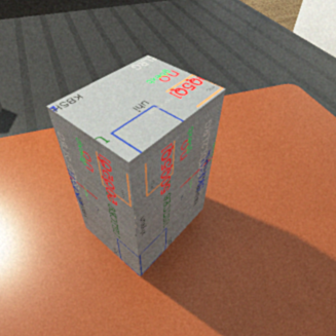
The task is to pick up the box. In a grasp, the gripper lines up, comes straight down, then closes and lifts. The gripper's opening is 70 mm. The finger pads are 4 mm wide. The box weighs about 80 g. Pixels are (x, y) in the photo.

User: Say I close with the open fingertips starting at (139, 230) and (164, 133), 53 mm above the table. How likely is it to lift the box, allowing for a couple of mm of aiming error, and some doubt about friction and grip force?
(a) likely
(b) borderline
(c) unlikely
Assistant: c
